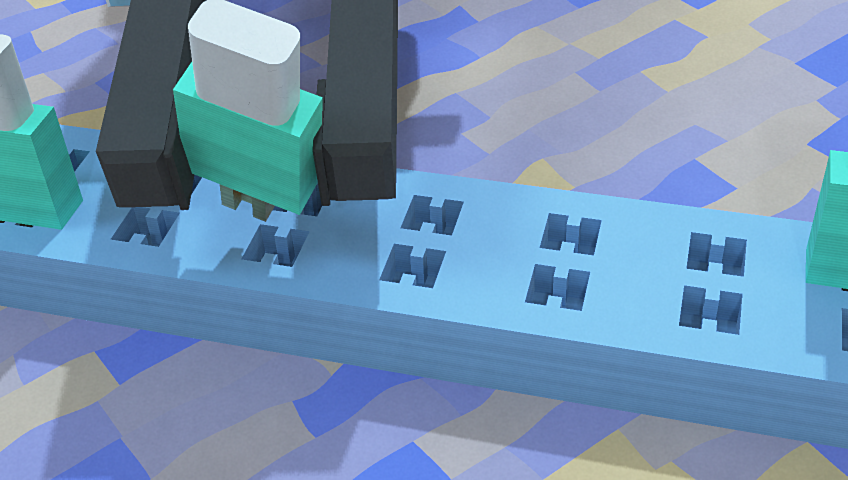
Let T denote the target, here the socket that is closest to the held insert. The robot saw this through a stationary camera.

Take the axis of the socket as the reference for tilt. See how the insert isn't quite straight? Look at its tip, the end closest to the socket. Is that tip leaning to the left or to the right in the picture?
Left
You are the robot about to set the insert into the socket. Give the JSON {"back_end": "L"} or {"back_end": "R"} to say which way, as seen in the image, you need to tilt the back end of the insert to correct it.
{"back_end": "L"}
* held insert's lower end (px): (254, 196)
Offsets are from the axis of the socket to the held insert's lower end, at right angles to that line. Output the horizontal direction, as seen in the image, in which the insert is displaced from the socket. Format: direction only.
left
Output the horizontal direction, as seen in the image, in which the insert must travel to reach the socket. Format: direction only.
right
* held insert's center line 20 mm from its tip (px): (250, 129)
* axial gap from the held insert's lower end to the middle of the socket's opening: 9.6 mm
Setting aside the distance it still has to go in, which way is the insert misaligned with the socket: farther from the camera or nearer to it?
Farther
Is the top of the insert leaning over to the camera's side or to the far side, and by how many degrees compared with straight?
To the camera's side, 17 degrees.
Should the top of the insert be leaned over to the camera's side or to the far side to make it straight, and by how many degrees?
To the far side, 17 degrees.
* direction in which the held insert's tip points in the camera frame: [-0.09, 0.53, 0.85]
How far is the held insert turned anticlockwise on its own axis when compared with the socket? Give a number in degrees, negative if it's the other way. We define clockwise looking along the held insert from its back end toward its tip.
-7
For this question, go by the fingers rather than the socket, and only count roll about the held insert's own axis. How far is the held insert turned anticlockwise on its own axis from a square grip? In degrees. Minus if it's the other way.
-22
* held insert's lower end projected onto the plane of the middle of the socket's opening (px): (261, 235)
